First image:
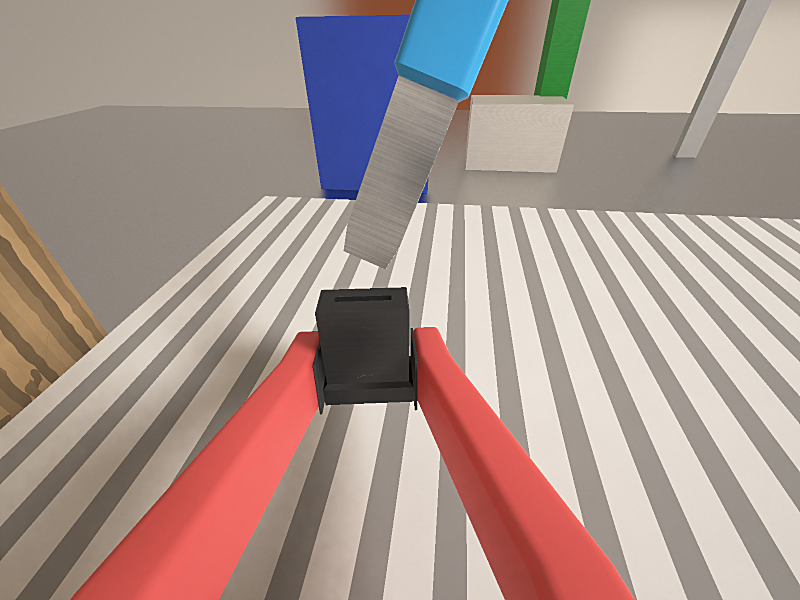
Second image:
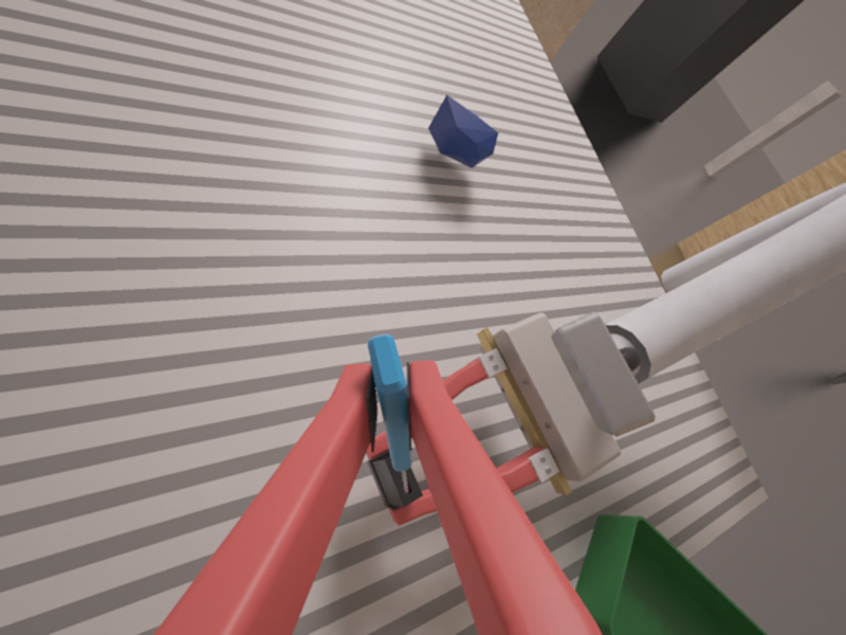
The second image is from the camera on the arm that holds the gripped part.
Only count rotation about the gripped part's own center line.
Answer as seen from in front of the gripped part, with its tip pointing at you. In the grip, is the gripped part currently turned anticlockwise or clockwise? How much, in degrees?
clockwise, 12.5°

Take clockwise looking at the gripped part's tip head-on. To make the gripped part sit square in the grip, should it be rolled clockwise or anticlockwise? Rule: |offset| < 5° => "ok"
anticlockwise
